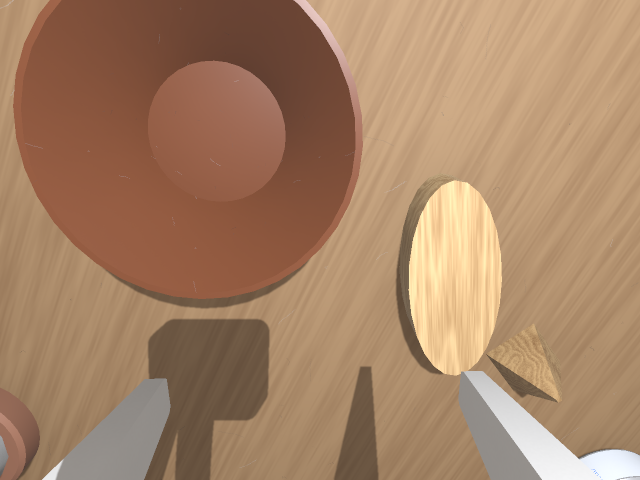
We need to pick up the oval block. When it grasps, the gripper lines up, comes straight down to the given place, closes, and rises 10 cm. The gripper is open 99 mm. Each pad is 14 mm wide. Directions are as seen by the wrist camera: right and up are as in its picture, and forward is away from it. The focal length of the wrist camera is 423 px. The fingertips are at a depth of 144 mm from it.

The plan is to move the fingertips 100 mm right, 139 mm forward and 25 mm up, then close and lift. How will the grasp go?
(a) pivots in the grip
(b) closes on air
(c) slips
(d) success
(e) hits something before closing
d

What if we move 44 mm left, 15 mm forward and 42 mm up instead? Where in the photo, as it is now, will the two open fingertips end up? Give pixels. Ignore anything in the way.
[64, 265] and [329, 260]

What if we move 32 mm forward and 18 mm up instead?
[196, 321] and [434, 316]

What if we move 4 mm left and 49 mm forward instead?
[197, 353] and [414, 348]
